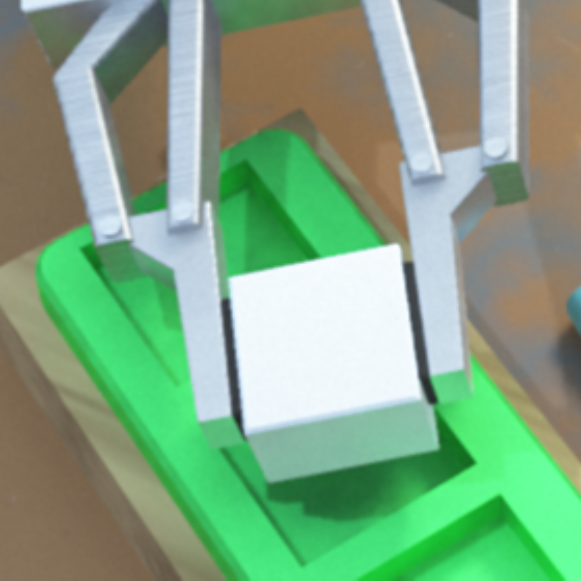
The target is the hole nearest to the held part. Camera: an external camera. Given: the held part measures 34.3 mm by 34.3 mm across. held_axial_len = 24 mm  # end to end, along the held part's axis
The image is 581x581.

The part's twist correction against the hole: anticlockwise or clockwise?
The twist correction is anticlockwise.
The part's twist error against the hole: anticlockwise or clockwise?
The twist error is clockwise.
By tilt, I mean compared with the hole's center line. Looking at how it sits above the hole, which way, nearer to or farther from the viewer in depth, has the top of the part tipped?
Toward the viewer
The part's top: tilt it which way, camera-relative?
Away from the camera.
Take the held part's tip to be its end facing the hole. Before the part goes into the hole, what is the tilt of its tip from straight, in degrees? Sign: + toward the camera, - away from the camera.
-4.7°
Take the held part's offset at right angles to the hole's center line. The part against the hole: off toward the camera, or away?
away
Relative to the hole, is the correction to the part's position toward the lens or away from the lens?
Toward the lens
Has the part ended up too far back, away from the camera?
Yes
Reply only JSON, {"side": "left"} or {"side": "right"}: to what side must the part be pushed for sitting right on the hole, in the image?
{"side": "left"}
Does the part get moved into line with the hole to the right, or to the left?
left
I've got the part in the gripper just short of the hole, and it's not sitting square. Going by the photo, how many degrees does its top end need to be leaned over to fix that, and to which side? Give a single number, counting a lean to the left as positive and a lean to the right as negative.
-8.2°
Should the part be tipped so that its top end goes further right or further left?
right
